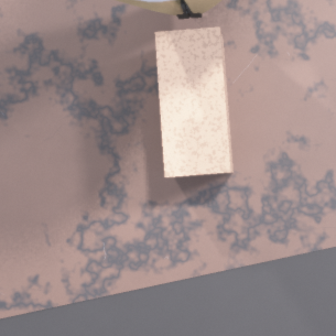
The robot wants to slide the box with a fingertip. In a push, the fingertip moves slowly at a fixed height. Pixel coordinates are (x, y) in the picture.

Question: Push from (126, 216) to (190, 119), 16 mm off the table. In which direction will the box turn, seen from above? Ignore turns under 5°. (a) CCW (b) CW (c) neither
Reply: a
